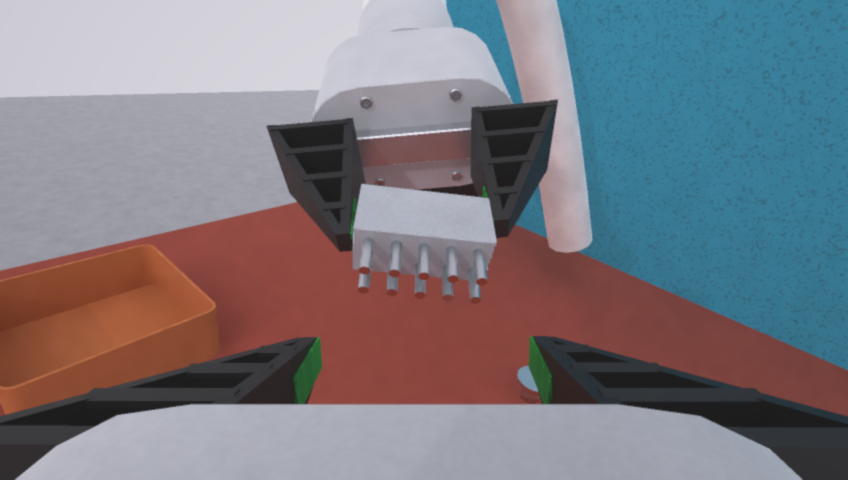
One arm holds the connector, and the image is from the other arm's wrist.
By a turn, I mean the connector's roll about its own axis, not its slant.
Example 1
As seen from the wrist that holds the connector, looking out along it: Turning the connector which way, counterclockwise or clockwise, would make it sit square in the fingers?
Clockwise
